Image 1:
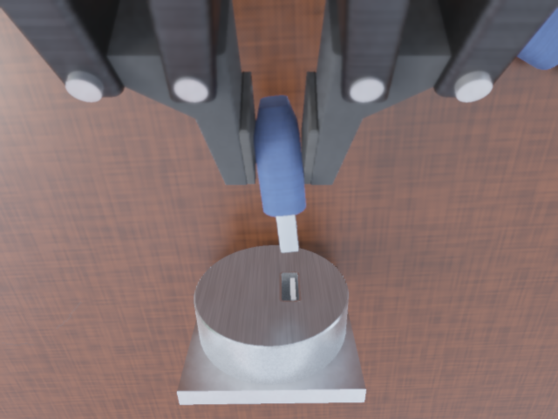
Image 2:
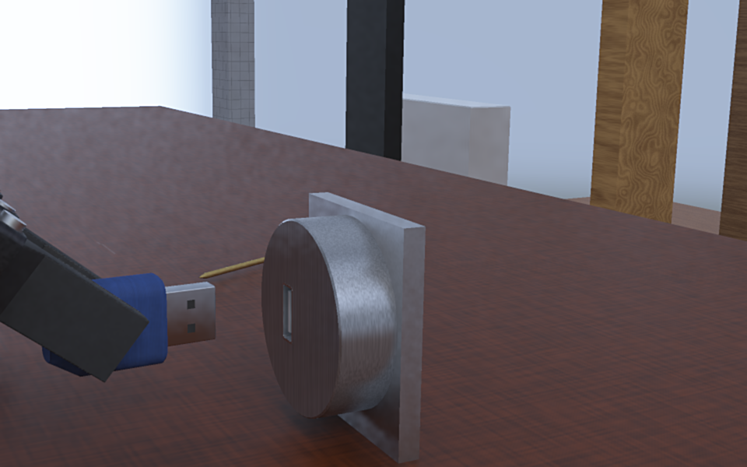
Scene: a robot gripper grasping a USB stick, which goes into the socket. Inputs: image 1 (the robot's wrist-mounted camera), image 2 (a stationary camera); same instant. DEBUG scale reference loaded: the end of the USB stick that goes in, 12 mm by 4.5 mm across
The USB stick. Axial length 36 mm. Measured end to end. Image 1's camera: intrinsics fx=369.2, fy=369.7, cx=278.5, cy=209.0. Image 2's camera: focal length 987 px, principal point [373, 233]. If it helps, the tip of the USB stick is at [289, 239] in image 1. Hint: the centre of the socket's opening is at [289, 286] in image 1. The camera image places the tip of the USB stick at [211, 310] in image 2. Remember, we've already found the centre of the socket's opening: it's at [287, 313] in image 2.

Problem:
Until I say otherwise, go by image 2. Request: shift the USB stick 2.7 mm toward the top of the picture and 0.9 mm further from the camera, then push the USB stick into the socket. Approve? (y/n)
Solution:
No. That move goes the wrong way. Tilt the USB stick's tail end 5.0° further from the camera, pivoting on its tip. Move the USB stick 2.7 mm toward the bottom of the picture and 0.9 mm further from the camera. Then guide it straight in.
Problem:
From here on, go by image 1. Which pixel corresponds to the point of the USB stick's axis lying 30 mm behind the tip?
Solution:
[276, 127]
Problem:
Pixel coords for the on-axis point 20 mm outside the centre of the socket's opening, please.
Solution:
[289, 227]
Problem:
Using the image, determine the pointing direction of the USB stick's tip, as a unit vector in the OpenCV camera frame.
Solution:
[0.11, 0.88, 0.47]
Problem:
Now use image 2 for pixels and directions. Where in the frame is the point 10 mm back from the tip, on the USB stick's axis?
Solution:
[168, 316]
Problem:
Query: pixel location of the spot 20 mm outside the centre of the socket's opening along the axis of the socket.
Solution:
[202, 323]
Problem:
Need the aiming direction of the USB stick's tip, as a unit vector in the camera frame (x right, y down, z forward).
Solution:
[0.84, -0.09, 0.53]
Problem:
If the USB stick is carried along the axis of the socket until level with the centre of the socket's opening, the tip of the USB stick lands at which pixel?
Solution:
[287, 301]
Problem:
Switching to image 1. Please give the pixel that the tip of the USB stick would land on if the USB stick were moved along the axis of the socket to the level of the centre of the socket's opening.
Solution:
[289, 292]
